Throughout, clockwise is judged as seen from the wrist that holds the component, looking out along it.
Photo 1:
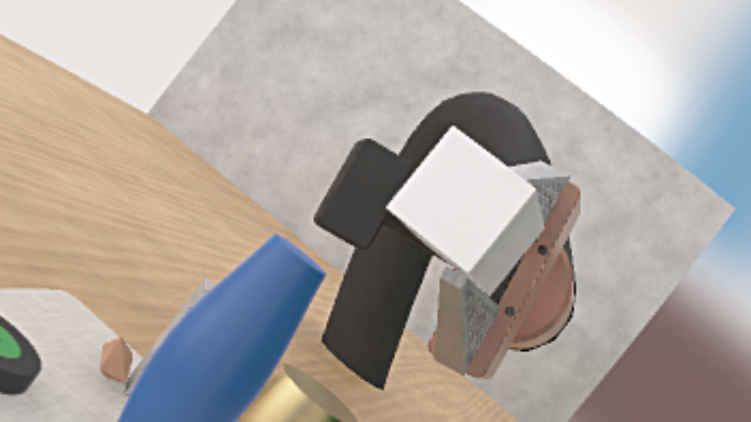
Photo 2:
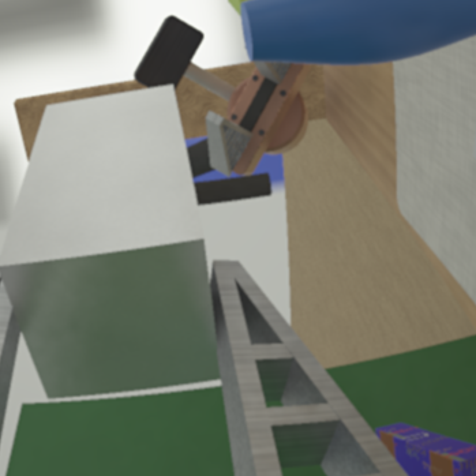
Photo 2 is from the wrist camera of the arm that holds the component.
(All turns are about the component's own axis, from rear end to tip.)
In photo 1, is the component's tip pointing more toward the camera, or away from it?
Toward
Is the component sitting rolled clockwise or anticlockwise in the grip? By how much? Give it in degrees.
11.1° anticlockwise
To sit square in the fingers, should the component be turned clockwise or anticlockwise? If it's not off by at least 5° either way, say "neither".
Clockwise
